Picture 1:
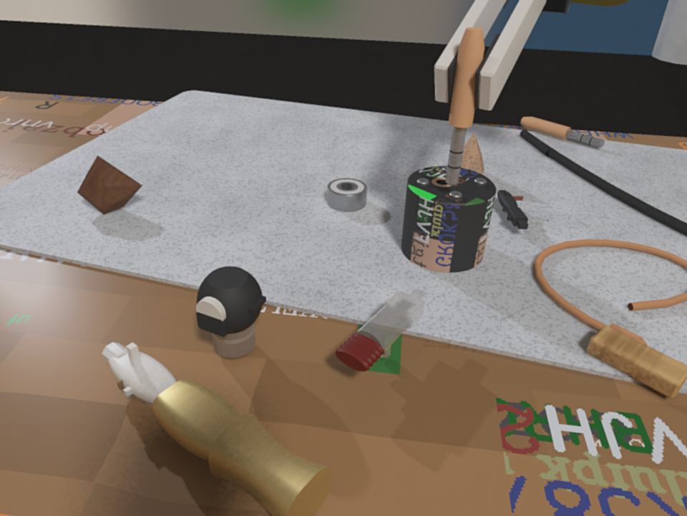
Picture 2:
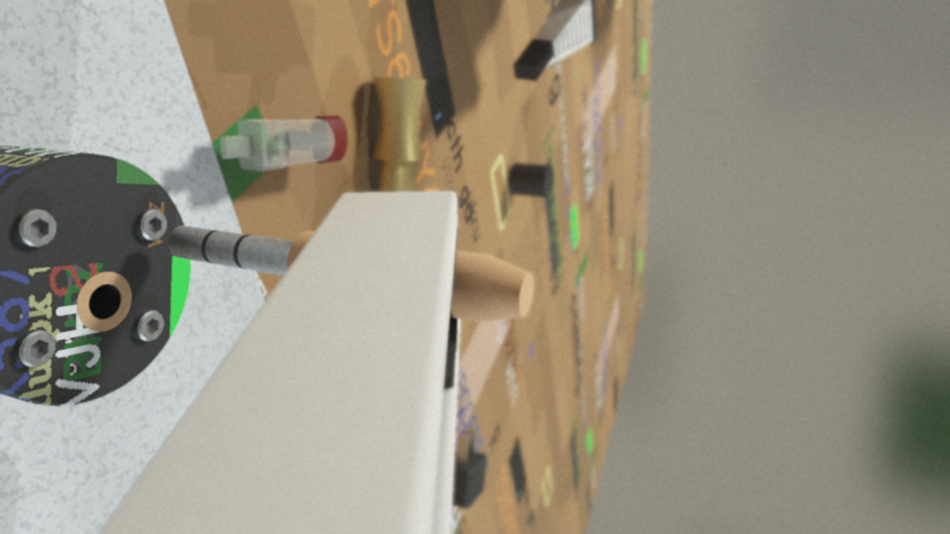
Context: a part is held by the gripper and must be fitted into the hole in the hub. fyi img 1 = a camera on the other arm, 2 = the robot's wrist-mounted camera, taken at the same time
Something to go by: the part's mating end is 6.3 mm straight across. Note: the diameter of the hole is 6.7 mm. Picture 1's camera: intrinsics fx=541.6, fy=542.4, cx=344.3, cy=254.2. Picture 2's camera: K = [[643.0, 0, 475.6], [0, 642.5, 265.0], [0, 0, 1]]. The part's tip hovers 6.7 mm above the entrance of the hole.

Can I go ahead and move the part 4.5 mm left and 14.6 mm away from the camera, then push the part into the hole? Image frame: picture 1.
Yes. It's already straight, so go ahead.
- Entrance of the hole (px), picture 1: [442, 182]
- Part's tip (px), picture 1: [451, 183]
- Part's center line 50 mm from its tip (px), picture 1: [466, 79]
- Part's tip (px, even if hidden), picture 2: [178, 241]
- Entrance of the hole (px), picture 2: [105, 301]
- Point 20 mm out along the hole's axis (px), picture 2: [187, 318]
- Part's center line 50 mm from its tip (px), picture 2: [406, 276]
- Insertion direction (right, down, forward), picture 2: [-0.92, -0.13, 0.36]
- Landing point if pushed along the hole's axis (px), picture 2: [152, 237]
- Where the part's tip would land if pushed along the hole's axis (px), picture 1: [449, 195]

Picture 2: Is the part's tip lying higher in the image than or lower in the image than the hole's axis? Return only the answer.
Higher

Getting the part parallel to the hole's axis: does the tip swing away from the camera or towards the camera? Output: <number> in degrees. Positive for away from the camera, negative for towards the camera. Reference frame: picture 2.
0
